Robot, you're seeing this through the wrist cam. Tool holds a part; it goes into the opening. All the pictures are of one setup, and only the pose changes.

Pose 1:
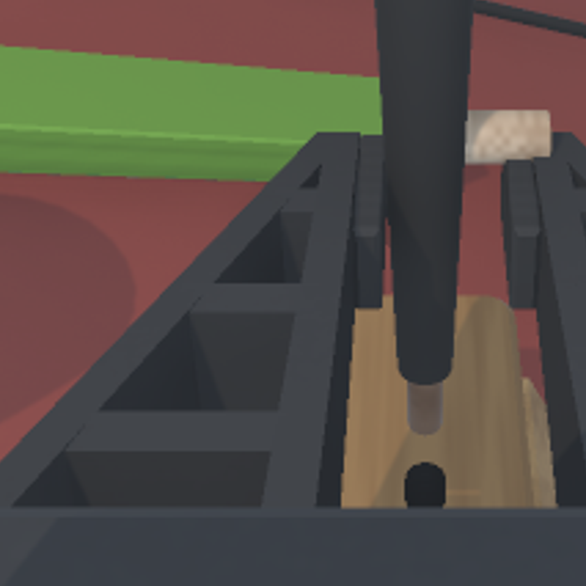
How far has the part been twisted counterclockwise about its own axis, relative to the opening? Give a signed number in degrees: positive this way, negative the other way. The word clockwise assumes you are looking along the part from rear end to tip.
0.0
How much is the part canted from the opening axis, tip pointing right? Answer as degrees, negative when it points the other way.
0.0
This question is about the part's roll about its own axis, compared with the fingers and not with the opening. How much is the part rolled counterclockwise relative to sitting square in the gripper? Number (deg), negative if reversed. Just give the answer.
0.0

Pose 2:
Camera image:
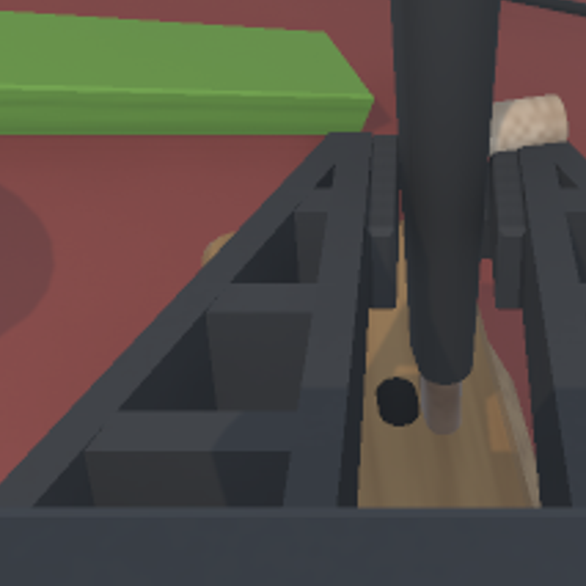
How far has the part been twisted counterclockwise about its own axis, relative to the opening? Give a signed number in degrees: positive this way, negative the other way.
5.5
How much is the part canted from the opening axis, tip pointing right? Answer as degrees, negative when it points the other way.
2.2
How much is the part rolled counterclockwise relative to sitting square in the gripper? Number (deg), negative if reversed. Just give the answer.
14.2

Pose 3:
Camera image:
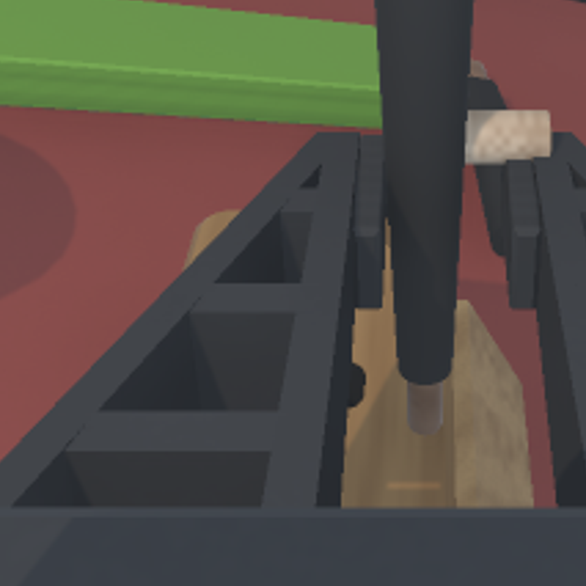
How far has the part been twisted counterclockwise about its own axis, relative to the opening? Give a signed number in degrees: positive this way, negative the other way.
0.0
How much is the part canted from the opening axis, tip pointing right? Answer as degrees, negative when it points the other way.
0.0
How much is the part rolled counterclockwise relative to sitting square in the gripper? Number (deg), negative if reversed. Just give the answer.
0.0

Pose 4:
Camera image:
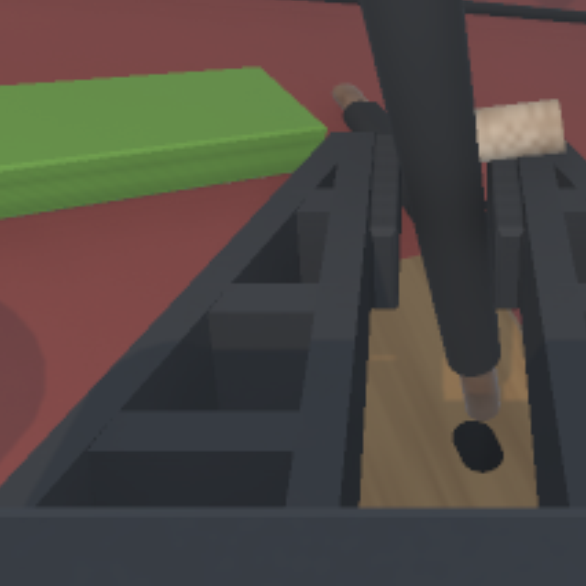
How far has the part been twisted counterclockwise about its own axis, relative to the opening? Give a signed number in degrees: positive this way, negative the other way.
-19.3
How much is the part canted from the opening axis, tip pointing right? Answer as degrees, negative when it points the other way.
7.8
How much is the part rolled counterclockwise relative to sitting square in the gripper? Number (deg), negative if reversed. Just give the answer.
0.7
